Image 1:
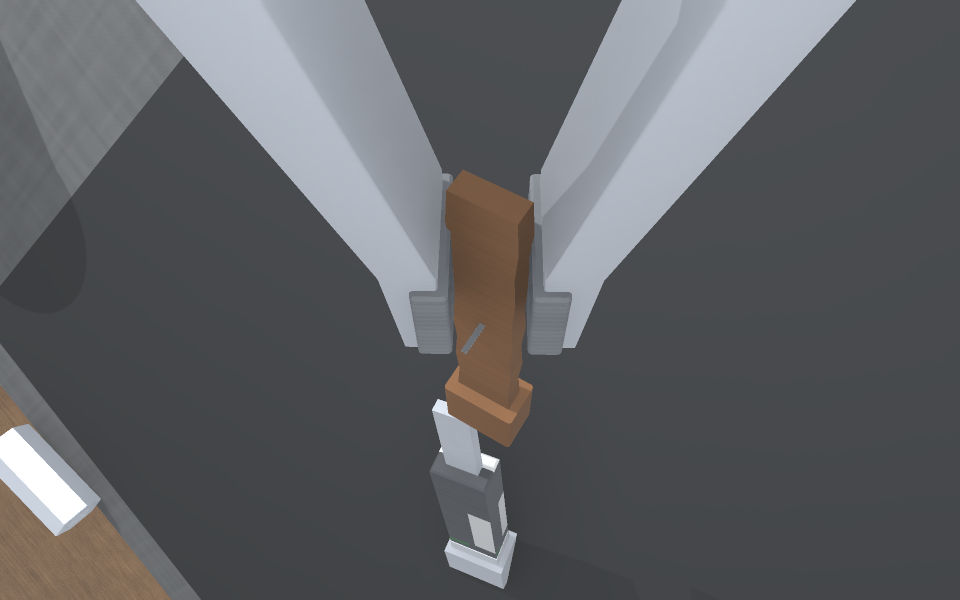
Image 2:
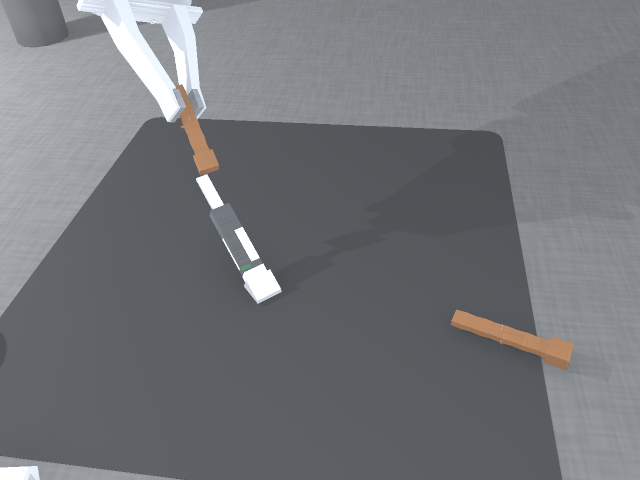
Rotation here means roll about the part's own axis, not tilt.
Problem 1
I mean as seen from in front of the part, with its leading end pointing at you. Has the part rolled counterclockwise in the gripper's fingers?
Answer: yes
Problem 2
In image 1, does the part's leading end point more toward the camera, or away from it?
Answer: away
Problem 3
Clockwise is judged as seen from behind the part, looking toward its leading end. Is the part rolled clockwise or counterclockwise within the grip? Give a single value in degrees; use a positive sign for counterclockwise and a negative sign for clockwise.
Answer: -30
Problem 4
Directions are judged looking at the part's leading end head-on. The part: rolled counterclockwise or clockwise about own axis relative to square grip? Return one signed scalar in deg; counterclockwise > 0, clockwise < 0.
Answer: +30
